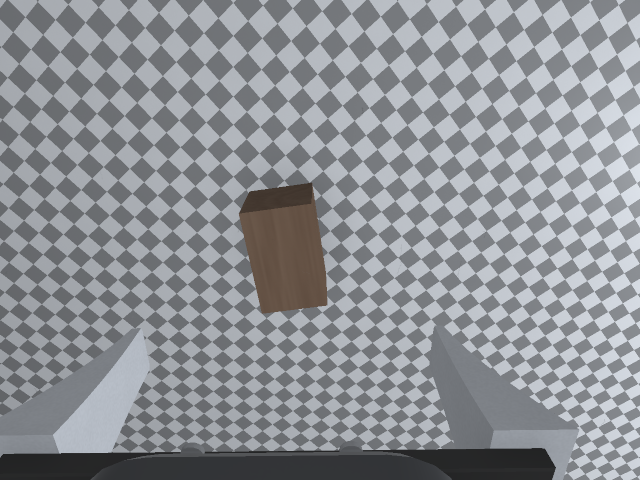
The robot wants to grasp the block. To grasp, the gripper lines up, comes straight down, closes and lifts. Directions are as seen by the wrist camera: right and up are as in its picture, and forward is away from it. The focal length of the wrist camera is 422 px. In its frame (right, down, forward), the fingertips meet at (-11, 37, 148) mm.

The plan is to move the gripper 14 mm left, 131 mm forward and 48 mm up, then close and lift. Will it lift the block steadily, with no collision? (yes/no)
yes

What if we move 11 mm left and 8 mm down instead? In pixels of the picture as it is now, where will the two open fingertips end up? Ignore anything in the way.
(115, 371) and (401, 369)

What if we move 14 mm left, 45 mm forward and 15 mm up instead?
(155, 289) and (373, 287)

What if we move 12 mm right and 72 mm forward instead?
(225, 312) and (417, 311)

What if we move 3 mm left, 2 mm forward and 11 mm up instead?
(138, 315) and (420, 313)

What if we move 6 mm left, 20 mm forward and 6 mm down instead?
(151, 349) and (403, 347)

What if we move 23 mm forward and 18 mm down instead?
(169, 376) and (416, 374)

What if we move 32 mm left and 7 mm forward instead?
(67, 341) and (339, 339)
